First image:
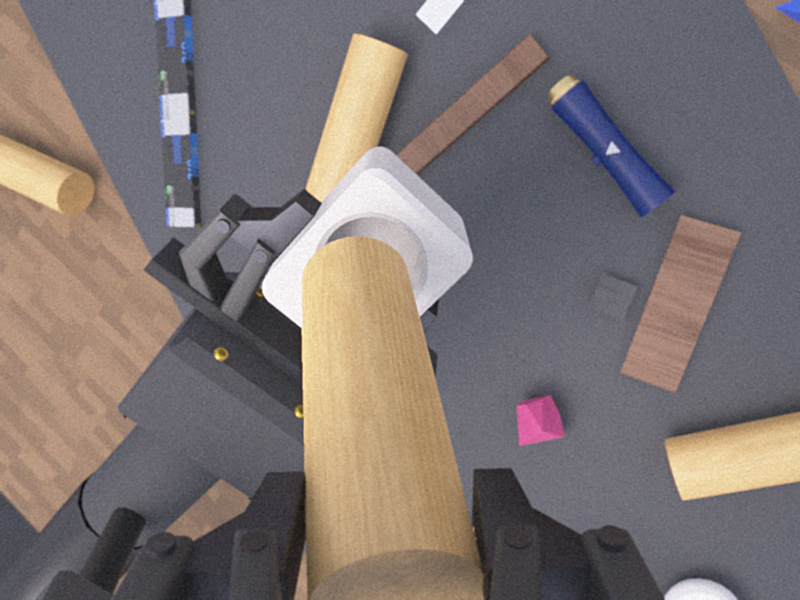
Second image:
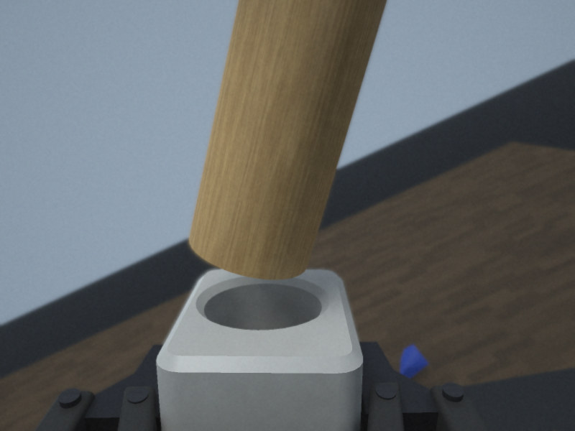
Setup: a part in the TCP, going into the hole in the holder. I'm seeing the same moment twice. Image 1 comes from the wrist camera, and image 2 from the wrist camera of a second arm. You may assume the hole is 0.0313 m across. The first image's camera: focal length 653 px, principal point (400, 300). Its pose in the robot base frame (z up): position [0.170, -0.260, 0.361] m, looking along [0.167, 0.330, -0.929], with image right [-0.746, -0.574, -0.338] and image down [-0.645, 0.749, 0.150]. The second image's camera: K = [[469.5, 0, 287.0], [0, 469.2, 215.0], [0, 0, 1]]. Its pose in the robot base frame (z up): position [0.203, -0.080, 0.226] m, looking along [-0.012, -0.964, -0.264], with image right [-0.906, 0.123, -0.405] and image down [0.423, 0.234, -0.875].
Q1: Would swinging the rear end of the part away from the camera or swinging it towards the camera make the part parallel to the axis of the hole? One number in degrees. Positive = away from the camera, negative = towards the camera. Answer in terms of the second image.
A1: 5.8
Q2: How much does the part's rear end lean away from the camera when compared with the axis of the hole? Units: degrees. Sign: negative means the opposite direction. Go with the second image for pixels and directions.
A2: -5.8
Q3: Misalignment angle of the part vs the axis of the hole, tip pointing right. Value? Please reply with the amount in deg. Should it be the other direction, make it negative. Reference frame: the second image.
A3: -14.4
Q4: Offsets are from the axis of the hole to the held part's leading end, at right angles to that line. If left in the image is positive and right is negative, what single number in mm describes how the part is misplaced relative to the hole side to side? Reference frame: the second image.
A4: +3.4 mm
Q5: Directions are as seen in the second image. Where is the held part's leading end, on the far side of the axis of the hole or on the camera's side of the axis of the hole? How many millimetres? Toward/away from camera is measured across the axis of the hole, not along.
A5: 1.5 mm to the camera's side
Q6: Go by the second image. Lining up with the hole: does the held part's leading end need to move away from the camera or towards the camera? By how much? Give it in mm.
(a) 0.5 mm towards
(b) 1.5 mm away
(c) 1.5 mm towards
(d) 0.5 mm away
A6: b
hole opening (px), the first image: (370, 267)
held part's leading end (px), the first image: (355, 282)
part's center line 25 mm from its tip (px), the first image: (363, 338)
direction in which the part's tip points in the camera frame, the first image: [-0.13, -0.60, 0.79]
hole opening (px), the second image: (263, 298)
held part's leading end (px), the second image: (249, 249)
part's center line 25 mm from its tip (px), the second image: (273, 155)
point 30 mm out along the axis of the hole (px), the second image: (261, 187)
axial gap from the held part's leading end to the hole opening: 14.3 mm
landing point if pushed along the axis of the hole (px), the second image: (250, 301)
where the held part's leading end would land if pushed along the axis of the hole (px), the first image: (358, 265)
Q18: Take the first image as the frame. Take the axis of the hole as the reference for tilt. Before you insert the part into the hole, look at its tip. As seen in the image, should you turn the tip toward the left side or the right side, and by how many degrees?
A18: The right side, 9.9 degrees
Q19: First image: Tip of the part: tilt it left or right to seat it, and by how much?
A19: Right by 9.9°
